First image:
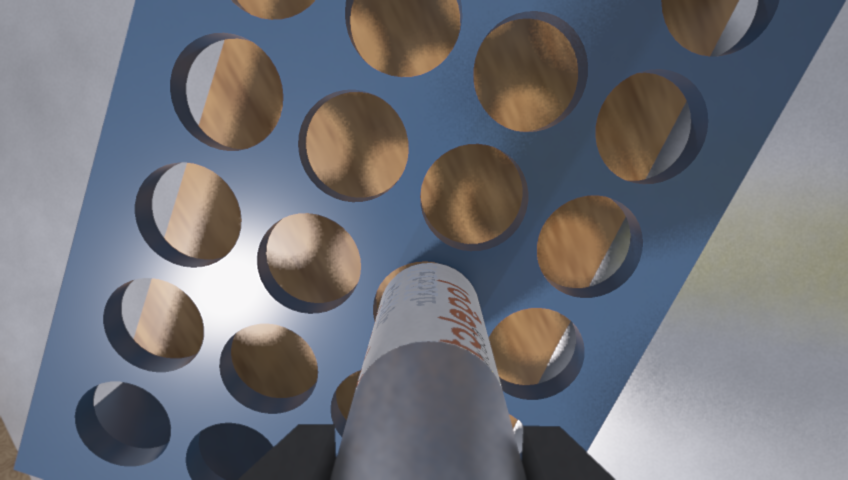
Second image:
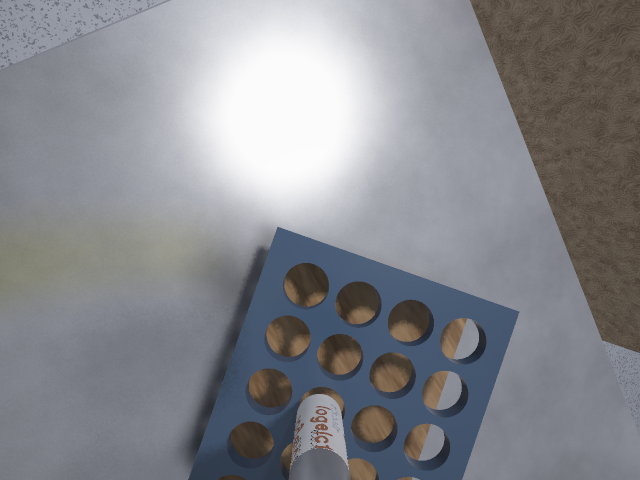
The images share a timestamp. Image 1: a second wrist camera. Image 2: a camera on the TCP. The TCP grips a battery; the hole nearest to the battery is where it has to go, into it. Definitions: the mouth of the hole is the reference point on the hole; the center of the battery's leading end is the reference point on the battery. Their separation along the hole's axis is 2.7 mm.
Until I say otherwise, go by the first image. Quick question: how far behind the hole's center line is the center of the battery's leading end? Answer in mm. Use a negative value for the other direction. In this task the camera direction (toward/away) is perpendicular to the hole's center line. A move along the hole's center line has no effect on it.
-1.2
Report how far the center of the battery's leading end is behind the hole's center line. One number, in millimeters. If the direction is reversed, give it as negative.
-1.2
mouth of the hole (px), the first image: (423, 310)
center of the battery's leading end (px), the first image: (429, 310)
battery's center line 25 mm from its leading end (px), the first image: (429, 364)
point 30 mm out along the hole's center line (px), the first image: (421, 378)
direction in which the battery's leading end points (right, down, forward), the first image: [0.01, -0.24, 0.97]
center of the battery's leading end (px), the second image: (319, 416)
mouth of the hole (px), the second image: (321, 410)
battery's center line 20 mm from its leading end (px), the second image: (319, 443)
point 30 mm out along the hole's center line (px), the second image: (322, 452)
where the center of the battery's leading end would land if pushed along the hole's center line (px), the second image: (319, 412)
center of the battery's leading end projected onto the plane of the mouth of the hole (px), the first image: (429, 305)
